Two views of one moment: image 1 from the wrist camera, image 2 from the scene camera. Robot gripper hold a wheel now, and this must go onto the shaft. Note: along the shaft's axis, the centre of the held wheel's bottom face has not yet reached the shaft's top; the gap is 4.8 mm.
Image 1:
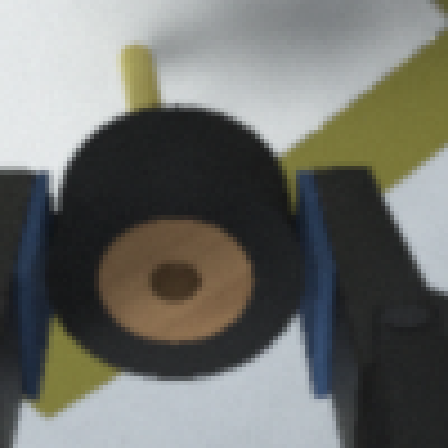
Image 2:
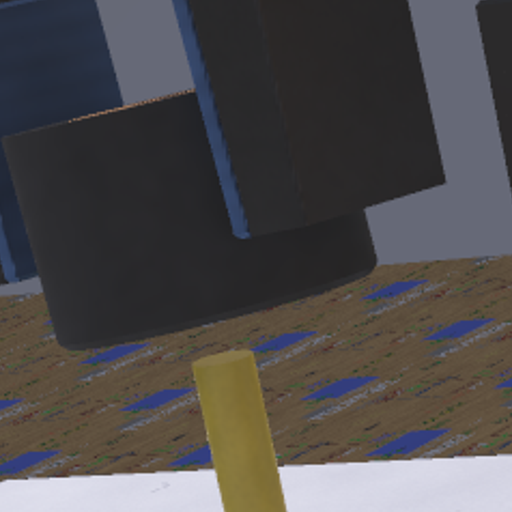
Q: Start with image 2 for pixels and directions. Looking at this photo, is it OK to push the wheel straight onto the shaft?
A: Not yet. Tilt the wheel's tail end 3 degrees right and 6 degrees towards the camera, pivoting on its leading end. Move the wheel 1 mm left and 1 mm away from the camera. Then guide it straight on.
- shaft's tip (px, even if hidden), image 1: [162, 187]
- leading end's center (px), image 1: [174, 203]
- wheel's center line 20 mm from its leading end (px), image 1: [175, 277]
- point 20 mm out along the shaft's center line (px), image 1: [177, 260]
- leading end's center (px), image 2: [220, 310]
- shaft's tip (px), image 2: [222, 358]
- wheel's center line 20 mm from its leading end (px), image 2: [166, 109]
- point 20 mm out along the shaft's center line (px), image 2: [178, 158]
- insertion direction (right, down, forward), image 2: [0.17, 0.95, 0.26]
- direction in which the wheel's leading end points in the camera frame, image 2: [0.24, 0.96, 0.17]
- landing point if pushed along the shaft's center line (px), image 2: [231, 358]
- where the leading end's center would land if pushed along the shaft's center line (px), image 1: [170, 186]
